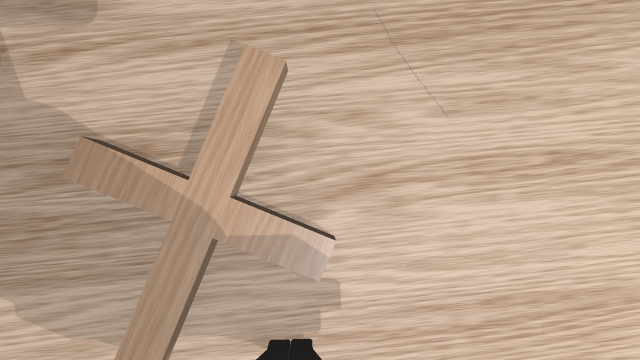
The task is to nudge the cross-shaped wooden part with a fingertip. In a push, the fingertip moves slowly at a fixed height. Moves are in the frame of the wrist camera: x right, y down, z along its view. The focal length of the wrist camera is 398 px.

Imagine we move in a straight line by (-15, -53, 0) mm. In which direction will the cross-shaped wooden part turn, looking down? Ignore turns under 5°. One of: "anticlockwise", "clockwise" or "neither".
anticlockwise
